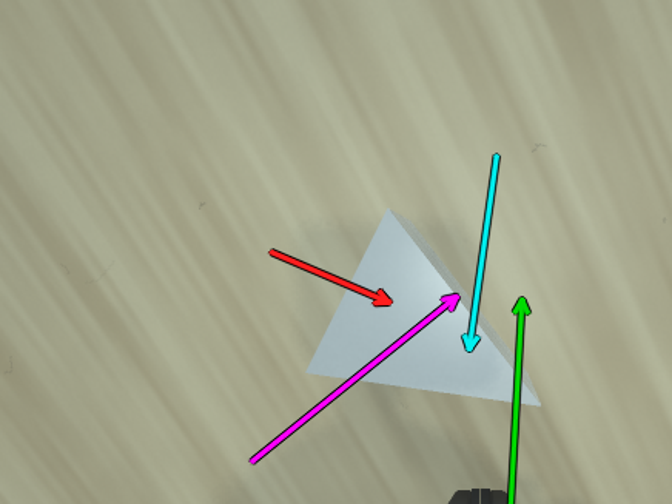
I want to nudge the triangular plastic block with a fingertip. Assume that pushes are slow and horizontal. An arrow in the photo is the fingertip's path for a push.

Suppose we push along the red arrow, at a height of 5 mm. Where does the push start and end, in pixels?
From (271, 252) to (388, 302)

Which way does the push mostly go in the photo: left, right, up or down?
right

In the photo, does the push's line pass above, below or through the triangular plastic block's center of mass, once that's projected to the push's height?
Through it

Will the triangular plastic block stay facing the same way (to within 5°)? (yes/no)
yes
